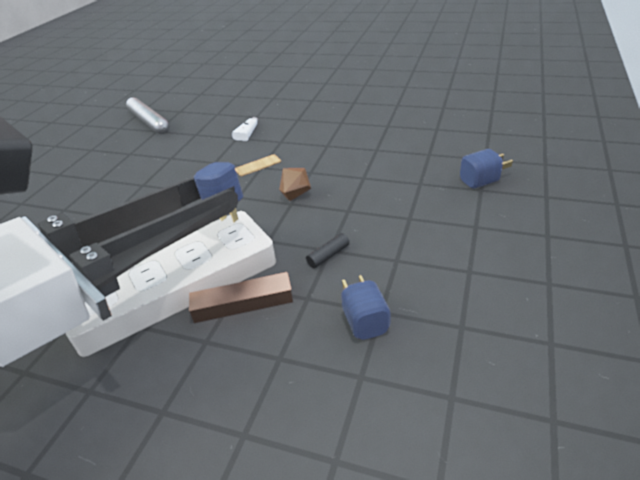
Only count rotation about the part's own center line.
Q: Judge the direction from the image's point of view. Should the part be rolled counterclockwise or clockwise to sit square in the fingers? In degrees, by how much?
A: Clockwise, 14.8°
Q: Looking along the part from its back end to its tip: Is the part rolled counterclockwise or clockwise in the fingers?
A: Counterclockwise
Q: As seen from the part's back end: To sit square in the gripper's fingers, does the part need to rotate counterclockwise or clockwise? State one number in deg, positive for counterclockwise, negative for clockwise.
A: -14.8
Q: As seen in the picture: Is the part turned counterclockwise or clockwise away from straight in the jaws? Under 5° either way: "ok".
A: Counterclockwise
